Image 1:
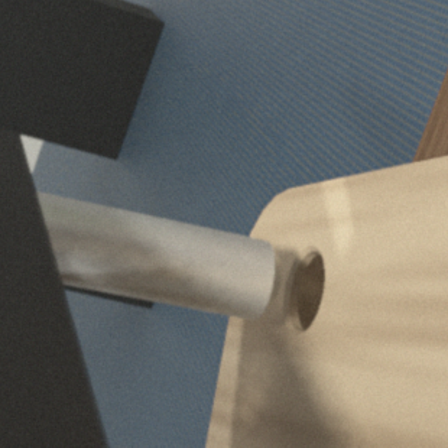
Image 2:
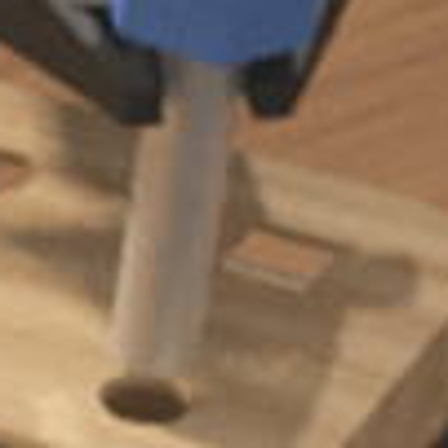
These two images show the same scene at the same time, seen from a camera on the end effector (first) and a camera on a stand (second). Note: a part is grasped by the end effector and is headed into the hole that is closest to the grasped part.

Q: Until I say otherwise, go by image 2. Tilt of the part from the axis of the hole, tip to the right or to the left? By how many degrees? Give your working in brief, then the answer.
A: Tip at (150, 364)
50 mm back along its center line: (206, 21)
If it were straight, that would be at (177, 18)
The difference has a component of 29.7 px to the right
At about 8.33 px/mm, that's 29.7 / 8.33 = 3.6 mm
Its tail end leans asin(3.6 / 50) = 4° that way, so its tip points to the left
=> 4° left
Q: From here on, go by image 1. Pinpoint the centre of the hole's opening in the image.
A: (303, 289)
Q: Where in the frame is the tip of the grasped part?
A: (270, 282)
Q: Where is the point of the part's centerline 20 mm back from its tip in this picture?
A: (136, 255)
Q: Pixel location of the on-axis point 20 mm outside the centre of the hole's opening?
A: (175, 259)
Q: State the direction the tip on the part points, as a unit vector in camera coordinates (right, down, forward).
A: [0.94, 0.26, 0.24]
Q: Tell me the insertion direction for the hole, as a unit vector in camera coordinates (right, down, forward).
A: [0.91, 0.30, 0.29]
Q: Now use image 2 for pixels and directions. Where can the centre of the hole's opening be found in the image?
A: (147, 398)
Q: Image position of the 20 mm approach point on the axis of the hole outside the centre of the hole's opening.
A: (157, 266)
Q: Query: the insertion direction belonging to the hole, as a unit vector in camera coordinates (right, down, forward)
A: [-0.01, 0.75, 0.66]
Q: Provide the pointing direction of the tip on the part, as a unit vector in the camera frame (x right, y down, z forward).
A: [-0.08, 0.74, 0.66]
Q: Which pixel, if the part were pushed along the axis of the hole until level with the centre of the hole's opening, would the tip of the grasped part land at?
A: (147, 398)
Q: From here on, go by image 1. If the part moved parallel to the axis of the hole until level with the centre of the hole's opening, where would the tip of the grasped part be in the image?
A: (303, 290)
